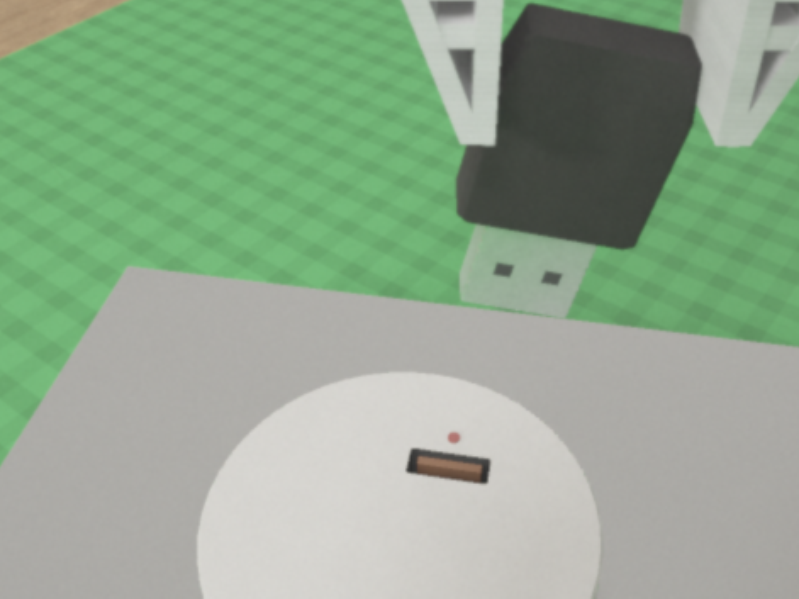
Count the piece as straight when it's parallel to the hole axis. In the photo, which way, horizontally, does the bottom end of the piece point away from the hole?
Left
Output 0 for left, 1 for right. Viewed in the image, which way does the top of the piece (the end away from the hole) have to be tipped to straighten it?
0
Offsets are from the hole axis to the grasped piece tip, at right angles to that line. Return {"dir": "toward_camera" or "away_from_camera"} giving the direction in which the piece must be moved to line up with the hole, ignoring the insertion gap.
{"dir": "away_from_camera"}
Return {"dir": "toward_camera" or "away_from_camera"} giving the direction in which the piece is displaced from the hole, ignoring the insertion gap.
{"dir": "toward_camera"}
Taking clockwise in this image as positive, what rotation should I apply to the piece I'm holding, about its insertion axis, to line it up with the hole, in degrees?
+10°
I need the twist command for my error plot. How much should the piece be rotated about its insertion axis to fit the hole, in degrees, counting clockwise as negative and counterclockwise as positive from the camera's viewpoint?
-10°
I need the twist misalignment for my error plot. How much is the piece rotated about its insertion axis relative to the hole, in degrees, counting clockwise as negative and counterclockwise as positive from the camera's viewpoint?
10°
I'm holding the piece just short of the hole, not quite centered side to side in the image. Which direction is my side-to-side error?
Rightward.
